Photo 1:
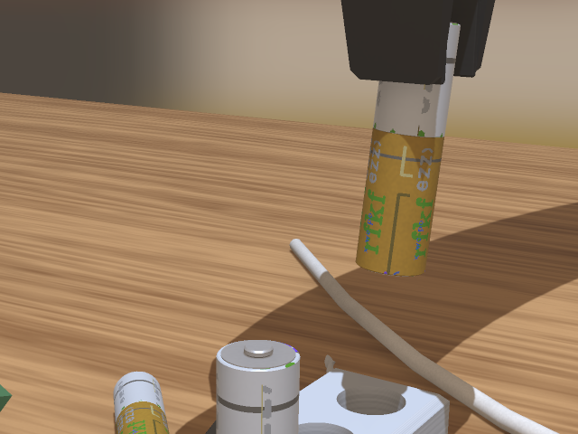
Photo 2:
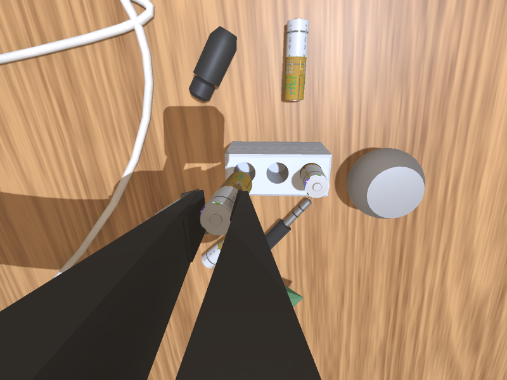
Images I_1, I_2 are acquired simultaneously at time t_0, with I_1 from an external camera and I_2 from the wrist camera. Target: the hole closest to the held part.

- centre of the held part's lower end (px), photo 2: (239, 183)
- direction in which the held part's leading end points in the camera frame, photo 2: [0.14, -0.30, 0.94]
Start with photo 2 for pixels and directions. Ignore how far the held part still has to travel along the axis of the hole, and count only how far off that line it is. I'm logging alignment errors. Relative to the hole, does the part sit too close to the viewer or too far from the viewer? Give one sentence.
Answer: It sits too close to the viewer.
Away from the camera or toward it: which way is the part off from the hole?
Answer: toward
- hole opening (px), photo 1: (371, 400)
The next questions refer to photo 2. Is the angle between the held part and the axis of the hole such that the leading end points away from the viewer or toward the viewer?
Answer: away
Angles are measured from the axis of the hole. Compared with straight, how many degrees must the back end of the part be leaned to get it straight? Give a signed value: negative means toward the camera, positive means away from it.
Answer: +2°
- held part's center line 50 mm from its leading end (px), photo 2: (216, 219)
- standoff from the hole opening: 30 mm
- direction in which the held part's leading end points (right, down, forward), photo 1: [-0.11, 0.97, 0.20]
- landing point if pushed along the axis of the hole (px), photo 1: (383, 403)
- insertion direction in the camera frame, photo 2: [0.05, -0.36, 0.93]
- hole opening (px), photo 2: (244, 172)
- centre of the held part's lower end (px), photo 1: (390, 267)
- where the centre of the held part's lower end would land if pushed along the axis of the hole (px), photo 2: (244, 168)
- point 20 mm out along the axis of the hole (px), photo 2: (241, 182)
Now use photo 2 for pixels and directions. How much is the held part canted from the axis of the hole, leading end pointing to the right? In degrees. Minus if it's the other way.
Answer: 6
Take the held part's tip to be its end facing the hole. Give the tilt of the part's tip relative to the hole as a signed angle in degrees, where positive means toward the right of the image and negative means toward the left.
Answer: +6°
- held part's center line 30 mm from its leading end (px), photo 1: (410, 121)
